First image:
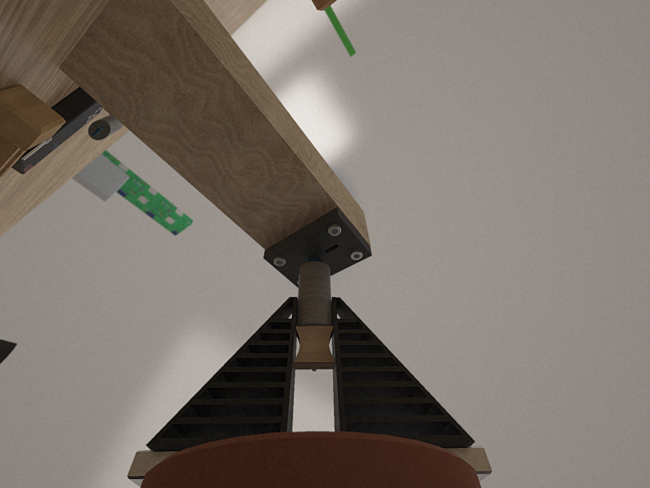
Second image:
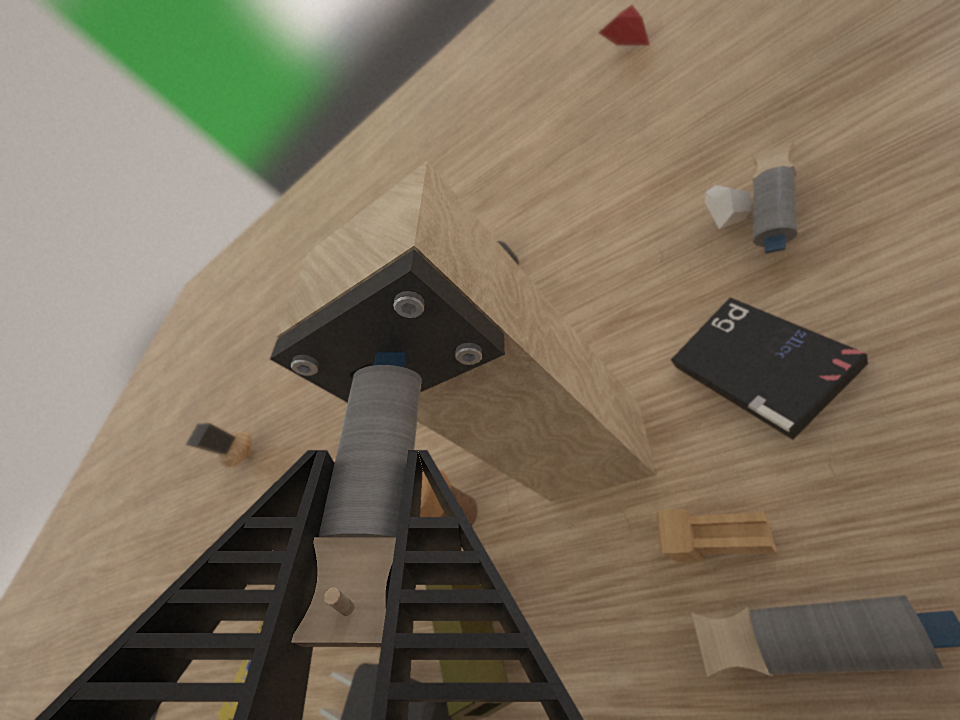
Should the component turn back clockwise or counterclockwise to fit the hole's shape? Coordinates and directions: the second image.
counterclockwise

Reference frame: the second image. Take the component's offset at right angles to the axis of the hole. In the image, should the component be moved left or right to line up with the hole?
Left

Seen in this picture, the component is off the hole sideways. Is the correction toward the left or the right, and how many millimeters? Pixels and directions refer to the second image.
Toward the left, 6 mm

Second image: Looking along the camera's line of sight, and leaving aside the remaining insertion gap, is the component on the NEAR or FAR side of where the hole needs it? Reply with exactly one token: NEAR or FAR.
NEAR

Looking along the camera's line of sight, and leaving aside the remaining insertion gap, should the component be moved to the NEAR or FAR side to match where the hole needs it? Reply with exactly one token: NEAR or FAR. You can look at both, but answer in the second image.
FAR

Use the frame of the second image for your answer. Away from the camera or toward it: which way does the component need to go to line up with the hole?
away
